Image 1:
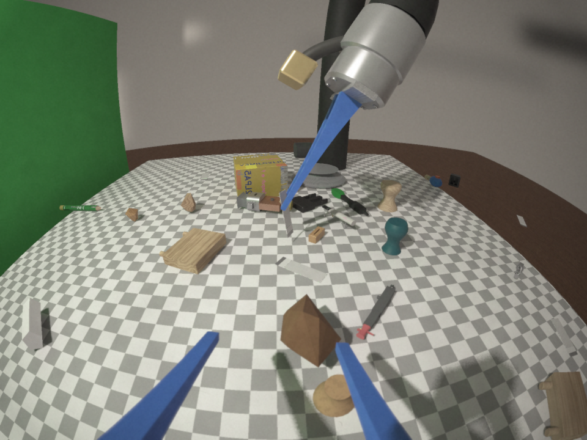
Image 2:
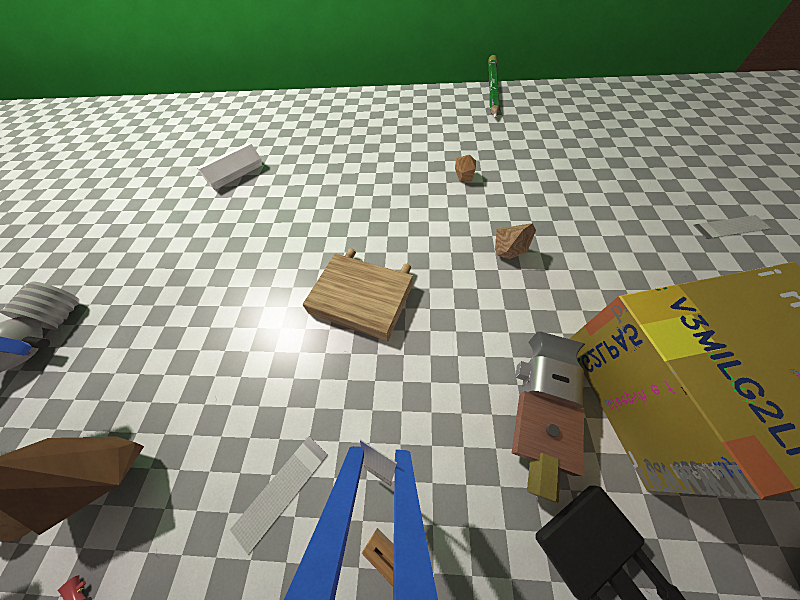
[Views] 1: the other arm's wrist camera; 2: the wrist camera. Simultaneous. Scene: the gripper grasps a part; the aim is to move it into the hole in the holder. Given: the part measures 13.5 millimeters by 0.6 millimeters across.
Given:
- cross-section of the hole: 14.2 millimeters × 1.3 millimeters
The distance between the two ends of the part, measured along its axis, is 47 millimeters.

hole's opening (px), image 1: [317, 231]
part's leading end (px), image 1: [290, 234]
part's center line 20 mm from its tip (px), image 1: [287, 217]
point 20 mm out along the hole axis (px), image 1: [318, 214]
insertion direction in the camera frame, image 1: [-0.01, 0.88, 0.47]
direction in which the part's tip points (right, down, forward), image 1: [0.16, 0.91, 0.38]
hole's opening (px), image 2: [389, 563]
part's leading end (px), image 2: [377, 476]
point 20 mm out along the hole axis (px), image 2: [384, 580]
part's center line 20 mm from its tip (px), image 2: [377, 468]
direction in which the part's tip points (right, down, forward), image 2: [-0.06, 0.64, 0.76]
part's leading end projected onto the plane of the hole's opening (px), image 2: [377, 476]
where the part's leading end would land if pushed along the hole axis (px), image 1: [290, 235]
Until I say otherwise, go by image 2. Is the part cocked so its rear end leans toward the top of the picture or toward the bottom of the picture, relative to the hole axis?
up
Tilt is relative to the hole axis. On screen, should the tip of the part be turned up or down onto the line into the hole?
up
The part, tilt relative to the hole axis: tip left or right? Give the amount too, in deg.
6° left
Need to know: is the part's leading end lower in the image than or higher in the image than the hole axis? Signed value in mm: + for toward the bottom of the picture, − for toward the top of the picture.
-29
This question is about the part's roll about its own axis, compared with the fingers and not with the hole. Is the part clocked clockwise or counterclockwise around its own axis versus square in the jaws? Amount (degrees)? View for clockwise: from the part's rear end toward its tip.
26° clockwise
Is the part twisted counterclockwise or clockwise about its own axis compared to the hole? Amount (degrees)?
8° counterclockwise
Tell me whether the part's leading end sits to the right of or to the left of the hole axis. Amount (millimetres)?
6 mm left
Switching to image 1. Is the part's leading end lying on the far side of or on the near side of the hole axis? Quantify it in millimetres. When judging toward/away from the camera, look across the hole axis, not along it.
10 mm to the near side
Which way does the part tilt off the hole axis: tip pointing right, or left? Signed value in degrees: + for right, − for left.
10
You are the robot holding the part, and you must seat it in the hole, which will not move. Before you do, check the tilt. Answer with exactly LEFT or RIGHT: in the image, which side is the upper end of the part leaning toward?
LEFT
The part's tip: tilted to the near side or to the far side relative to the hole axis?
near side
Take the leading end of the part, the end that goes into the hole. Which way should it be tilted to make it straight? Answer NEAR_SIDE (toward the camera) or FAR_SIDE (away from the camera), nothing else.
FAR_SIDE
